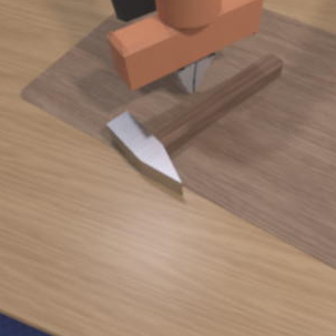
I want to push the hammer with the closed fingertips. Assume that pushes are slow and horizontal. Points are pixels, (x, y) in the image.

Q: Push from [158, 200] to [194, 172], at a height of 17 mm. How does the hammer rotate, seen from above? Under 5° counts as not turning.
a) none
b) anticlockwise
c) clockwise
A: b

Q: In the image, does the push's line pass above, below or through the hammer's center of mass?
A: Below it

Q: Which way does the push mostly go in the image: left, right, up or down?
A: right
